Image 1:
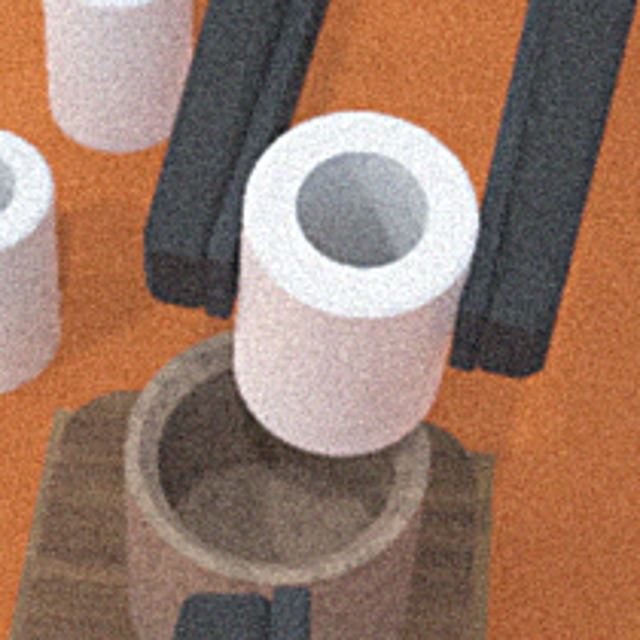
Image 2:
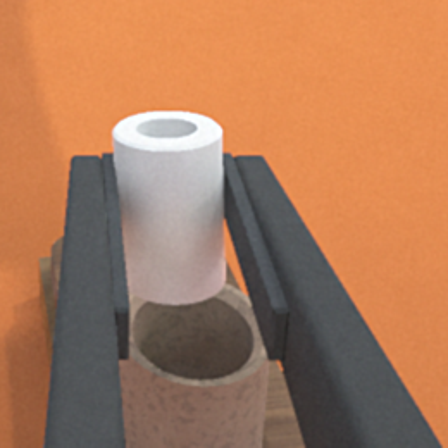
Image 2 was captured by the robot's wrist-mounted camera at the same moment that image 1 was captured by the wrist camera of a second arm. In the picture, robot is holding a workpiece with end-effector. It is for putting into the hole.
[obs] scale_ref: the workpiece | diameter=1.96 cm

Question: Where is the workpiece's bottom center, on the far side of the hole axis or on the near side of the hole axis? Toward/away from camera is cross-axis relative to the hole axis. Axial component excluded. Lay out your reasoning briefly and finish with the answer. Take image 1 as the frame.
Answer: Image 1: bottom at [338, 358], hole at [277, 448]
Image 2: bottom at [172, 275], hole at [192, 325]
Let g be the gap along the axis, d the offset away from image 1's camera, and s the offset to the right in image 1
s ≈ 5.1 mm
In image 1 it looks 8.7 mm out along the axis: 0.55 g + 0.84 d - 0.02 s = 8.7
In image 2 it looks 8.1 mm out along the axis: 0.75 g - 0.62 d - 0.22 s = 8.1
Solving: g = 13.6 mm, d = 1.6 mm
So: Far side
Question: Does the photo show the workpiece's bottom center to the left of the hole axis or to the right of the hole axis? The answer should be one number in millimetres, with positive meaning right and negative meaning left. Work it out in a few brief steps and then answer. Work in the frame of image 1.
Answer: Bottom at [338, 358], hole at [277, 448]
Gap along the axis ≈ 13.6 mm
Pushed straight in, it lands at [330, 439]
Its miss has a component of 51.6 px right
Scale that way ≈ 10.2 px/mm
Offset = 51.6 / 10.2 = 5.1 mm
So: +5.1
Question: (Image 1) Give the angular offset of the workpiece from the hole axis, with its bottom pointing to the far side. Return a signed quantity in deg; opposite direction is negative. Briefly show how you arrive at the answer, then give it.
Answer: If it were straight, the workpiece would be seen about 36° from end-on
It's seen about 26° from end-on
Its back end leans 36 - 26 = 10° to the near side, so its bottom points to the far side
So: +10
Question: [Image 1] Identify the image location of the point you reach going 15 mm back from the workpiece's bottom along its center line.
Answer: [350, 284]
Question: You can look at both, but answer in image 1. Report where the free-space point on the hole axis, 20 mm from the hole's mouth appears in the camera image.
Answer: [286, 327]
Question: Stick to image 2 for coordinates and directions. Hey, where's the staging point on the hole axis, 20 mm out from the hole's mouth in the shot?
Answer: [197, 238]
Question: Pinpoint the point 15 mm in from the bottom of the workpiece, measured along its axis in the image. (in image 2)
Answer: [169, 199]
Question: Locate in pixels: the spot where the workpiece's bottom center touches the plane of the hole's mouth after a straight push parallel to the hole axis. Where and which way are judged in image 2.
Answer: [169, 334]
